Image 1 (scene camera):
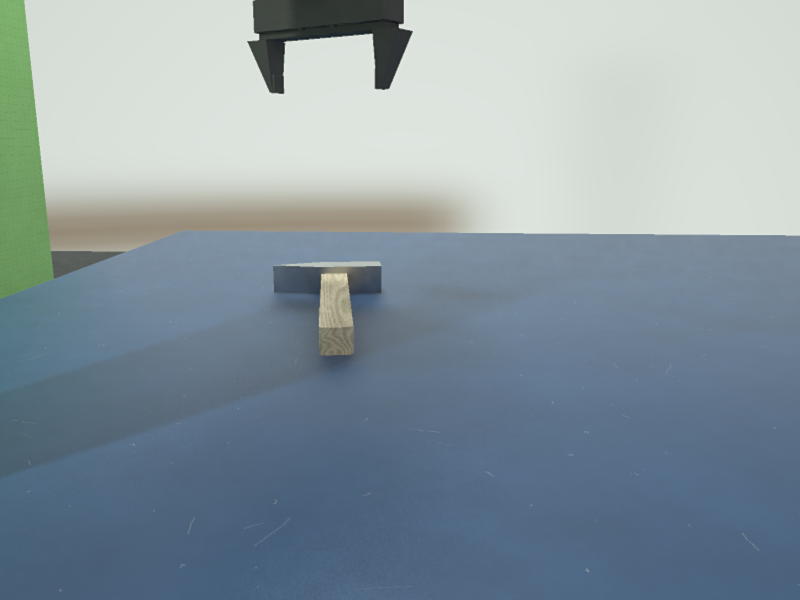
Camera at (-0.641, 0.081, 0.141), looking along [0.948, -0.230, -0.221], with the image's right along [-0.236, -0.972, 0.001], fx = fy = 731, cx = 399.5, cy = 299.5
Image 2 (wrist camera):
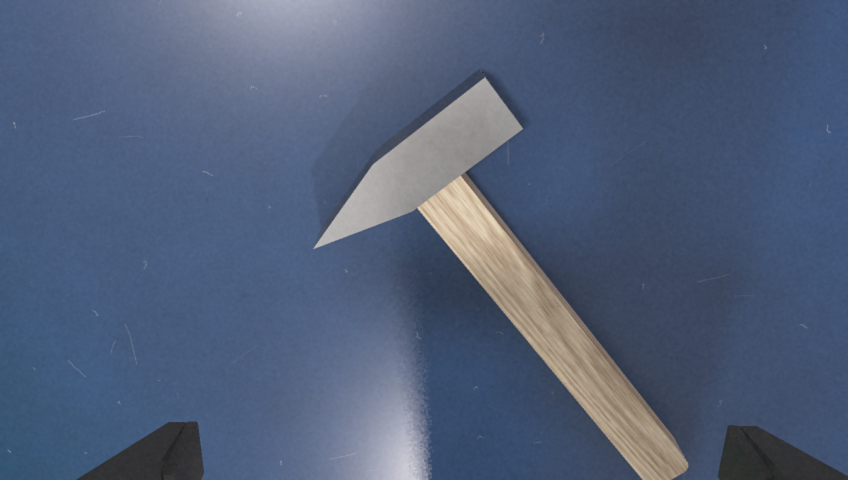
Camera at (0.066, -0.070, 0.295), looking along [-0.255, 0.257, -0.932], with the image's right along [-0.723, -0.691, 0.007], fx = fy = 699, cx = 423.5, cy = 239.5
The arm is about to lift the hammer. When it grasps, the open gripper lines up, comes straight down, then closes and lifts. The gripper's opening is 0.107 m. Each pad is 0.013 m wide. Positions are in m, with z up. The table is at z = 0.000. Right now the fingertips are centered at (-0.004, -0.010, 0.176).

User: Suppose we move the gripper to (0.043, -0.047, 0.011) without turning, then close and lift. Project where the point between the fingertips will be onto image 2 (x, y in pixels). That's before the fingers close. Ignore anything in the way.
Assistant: (418, 56)

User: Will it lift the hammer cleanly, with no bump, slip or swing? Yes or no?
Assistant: No
